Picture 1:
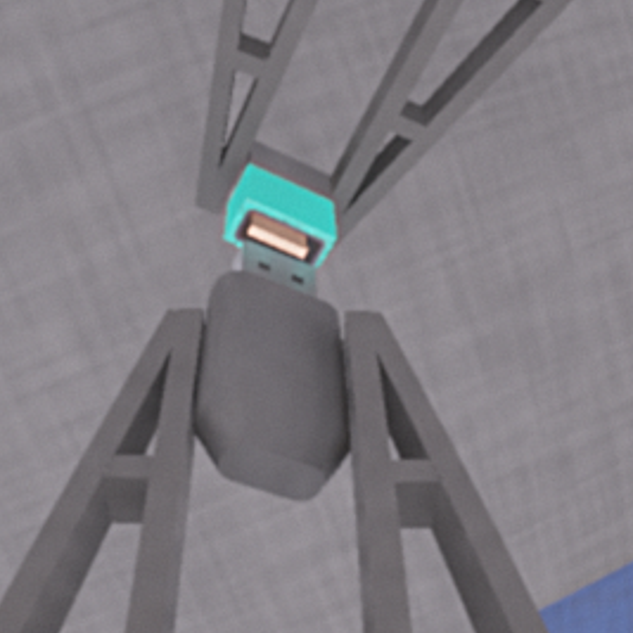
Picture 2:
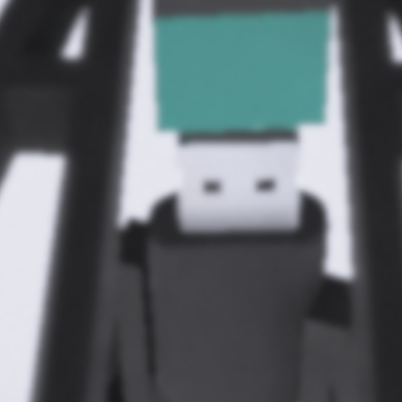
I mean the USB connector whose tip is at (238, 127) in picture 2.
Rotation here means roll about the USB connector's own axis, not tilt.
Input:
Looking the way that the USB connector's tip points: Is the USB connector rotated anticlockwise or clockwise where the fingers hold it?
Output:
clockwise

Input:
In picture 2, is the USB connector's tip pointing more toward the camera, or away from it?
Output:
toward

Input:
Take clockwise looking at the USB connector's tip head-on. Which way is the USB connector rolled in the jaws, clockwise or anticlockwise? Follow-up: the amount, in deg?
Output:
anticlockwise, 24°

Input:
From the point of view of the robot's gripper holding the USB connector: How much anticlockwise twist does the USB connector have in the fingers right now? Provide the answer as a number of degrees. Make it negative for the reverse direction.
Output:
-24

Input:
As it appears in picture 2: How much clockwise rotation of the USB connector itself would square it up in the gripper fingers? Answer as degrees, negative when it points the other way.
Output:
24
